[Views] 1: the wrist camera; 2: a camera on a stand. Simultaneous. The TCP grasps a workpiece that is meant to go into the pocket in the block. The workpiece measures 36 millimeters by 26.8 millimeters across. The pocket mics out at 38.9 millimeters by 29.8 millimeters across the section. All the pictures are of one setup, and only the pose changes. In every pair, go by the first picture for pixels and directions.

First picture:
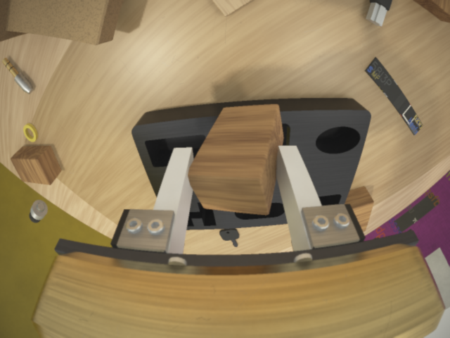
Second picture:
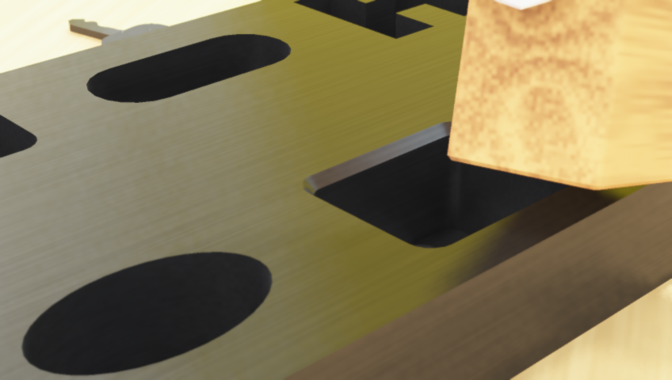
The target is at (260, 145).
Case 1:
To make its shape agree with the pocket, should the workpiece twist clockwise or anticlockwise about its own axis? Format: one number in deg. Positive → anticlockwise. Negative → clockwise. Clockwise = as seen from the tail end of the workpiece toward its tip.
-9
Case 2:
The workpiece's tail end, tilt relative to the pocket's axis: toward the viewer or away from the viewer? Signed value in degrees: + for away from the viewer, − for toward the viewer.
5
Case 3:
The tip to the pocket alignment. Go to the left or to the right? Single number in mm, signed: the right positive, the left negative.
1.2
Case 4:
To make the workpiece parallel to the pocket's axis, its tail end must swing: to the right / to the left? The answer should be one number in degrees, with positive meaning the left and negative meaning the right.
-19
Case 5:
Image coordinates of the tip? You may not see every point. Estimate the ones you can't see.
(253, 123)
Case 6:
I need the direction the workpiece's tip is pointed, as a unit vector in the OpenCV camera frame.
[0.29, -0.71, 0.65]

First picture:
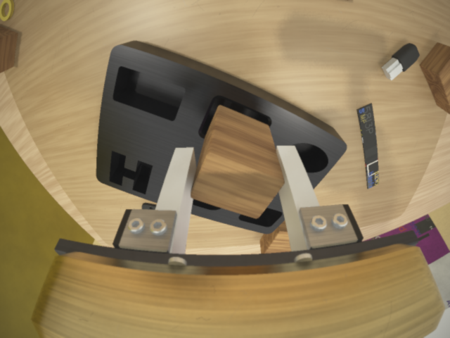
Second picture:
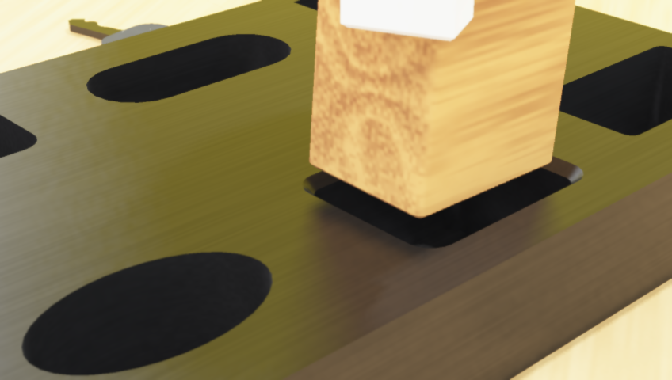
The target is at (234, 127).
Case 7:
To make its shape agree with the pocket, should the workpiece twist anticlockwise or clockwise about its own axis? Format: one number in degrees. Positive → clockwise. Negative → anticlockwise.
2
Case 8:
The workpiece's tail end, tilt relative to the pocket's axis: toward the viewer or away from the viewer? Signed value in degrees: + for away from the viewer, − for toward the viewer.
-3
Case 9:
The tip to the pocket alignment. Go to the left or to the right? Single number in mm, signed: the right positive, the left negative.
-1.0
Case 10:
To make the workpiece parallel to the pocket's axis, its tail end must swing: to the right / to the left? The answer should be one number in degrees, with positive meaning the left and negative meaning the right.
-2
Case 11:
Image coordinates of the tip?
(236, 132)
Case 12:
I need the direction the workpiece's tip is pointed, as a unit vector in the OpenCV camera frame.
[0.04, -0.56, 0.83]

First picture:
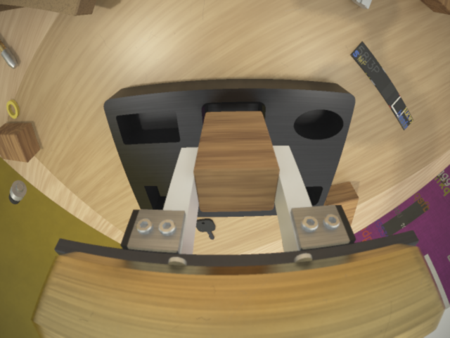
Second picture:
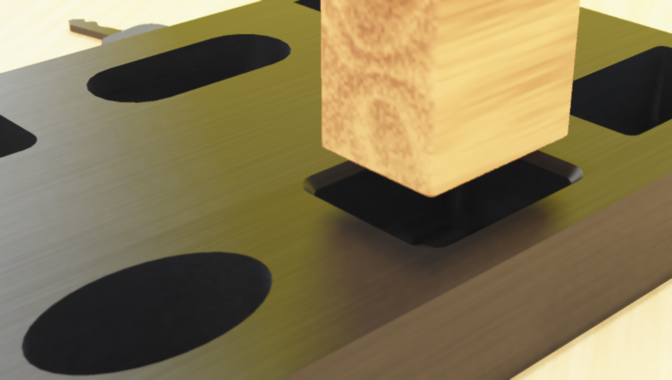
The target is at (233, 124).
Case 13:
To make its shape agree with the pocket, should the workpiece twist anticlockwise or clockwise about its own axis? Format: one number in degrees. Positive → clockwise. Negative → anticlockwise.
0
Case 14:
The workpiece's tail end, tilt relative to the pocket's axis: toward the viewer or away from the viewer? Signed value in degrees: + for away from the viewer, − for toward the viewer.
0
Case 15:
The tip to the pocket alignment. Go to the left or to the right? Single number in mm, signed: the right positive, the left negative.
0.0
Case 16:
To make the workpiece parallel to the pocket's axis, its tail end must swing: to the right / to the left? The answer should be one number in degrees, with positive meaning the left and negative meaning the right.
0
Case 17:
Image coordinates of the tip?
(234, 129)
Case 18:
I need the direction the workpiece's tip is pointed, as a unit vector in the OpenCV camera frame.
[0.00, -0.60, 0.80]

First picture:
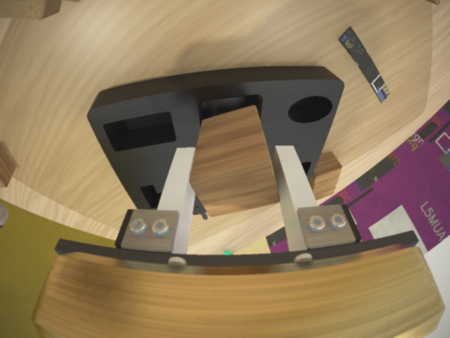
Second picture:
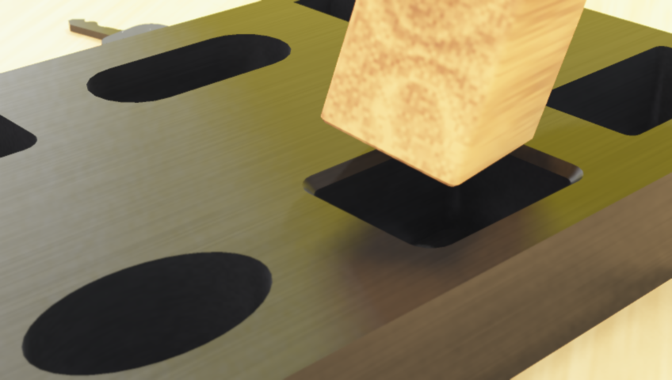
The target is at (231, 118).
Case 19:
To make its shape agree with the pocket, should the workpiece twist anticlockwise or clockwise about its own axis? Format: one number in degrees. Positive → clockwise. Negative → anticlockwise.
16
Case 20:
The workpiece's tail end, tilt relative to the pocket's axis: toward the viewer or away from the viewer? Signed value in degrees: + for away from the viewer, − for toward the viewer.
-14
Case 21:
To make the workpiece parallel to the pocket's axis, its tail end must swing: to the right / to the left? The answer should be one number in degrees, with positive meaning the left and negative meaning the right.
-8
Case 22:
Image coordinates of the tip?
(234, 129)
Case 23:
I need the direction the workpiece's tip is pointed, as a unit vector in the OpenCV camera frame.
[0.00, -0.60, 0.80]
